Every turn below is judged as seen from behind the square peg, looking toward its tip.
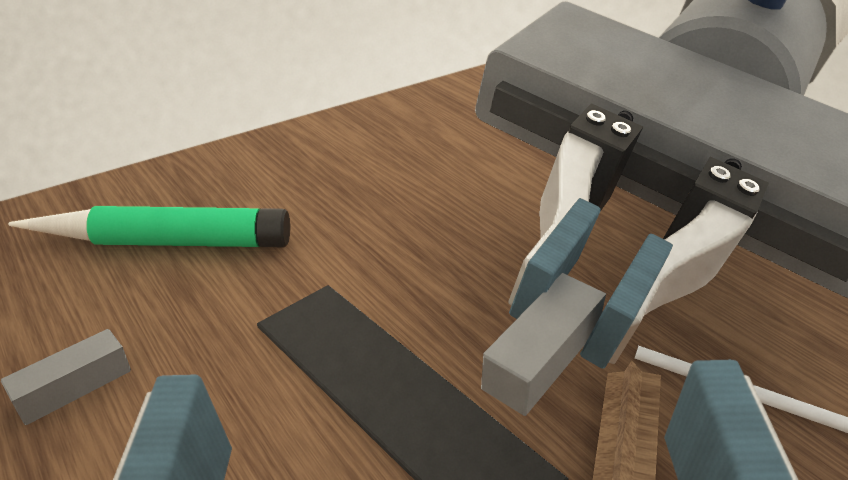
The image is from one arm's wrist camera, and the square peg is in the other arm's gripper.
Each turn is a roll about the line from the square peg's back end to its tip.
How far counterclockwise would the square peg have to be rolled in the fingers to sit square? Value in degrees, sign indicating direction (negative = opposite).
10.9
